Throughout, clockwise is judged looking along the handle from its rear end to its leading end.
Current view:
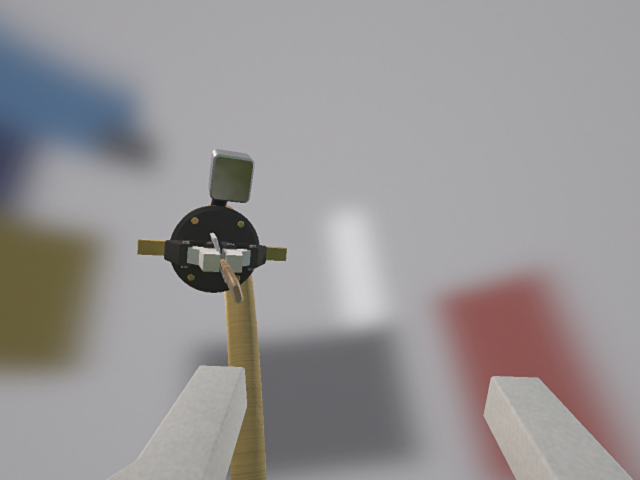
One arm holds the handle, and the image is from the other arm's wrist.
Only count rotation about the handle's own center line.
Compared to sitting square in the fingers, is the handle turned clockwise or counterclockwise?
clockwise
